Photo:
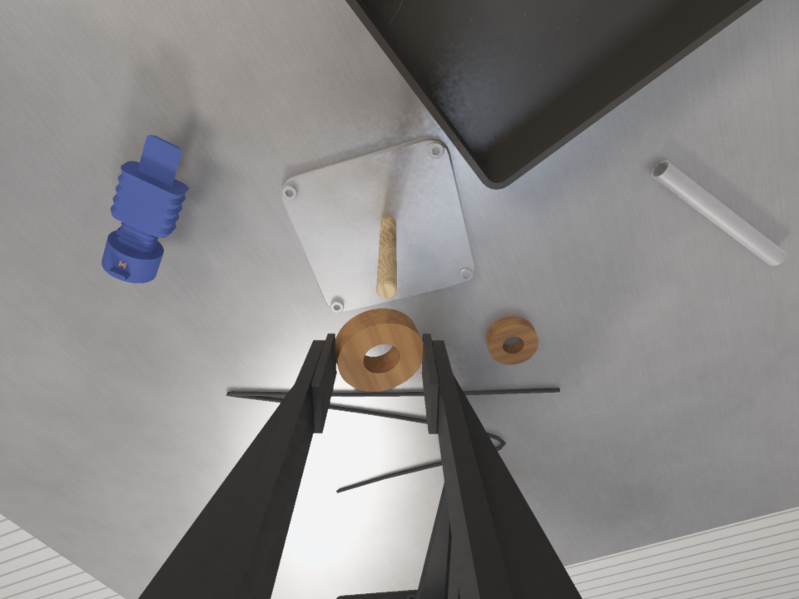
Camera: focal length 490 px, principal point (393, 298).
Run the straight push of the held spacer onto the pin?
Not yet. Swing the held spacer's back end 14 degrees left and 3 degrees toward the camera, pivoting on its leading end. Shift the held spacer 3 mm right and 2 mm toward the camera. Then push it straight on.
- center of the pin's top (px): (386, 291)
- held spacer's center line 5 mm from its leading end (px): (379, 353)
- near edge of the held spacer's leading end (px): (378, 307)
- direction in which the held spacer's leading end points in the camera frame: [-0.23, -0.56, 0.80]

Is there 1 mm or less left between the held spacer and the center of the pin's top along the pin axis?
no
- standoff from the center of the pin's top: 27 mm
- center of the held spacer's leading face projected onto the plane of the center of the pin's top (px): (378, 296)
